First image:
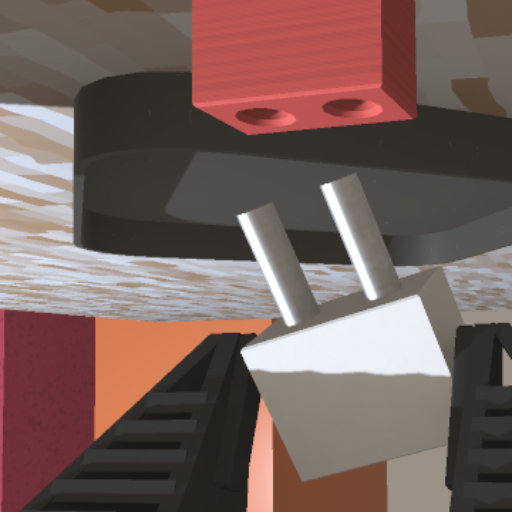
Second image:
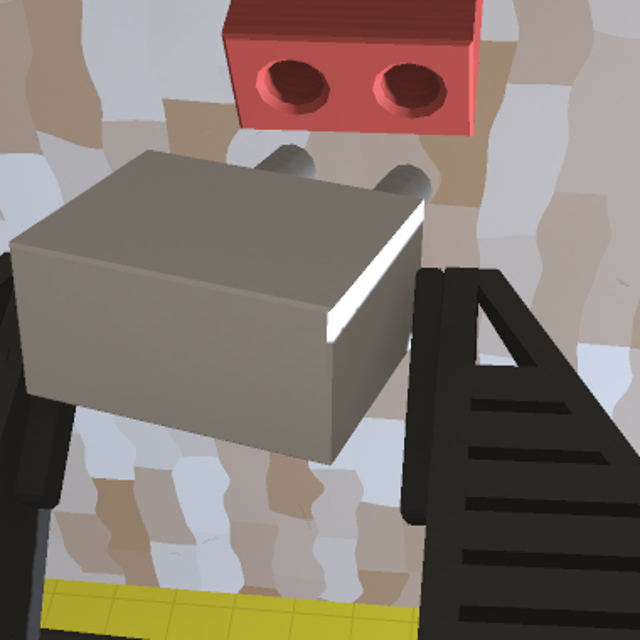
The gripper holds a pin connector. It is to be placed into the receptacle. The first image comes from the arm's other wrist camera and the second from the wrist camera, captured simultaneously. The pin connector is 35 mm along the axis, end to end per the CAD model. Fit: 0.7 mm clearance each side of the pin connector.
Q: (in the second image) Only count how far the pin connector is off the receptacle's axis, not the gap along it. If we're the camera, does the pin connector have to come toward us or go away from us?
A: toward us

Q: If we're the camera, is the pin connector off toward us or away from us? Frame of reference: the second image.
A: away from us

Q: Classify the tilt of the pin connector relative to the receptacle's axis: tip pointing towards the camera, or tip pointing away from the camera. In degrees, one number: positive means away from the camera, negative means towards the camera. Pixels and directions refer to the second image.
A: 20

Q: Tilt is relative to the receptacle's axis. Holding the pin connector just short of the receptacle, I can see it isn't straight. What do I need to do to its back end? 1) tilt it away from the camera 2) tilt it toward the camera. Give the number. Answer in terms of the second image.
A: 1

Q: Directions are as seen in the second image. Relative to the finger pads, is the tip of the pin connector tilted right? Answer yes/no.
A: yes

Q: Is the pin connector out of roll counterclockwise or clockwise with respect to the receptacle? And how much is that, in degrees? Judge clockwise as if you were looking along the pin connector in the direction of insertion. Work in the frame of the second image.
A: 0 deg

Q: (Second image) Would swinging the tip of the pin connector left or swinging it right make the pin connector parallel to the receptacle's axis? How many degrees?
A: left, 18 deg
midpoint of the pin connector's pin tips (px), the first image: x=295, y=194
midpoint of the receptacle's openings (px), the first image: x=308, y=113
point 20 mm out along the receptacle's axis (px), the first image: x=310, y=268
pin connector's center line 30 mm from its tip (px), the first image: x=385, y=403
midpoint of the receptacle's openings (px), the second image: x=351, y=89
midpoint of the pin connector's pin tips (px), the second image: x=350, y=176
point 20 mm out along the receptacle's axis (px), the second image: x=325, y=235
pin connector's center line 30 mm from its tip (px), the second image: x=203, y=320
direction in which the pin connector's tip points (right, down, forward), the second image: [0.28, -0.40, 0.87]
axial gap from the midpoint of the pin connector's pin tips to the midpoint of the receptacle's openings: 10.8 mm
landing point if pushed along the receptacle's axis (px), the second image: x=362, y=102
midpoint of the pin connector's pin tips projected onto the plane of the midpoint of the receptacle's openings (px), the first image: x=294, y=109
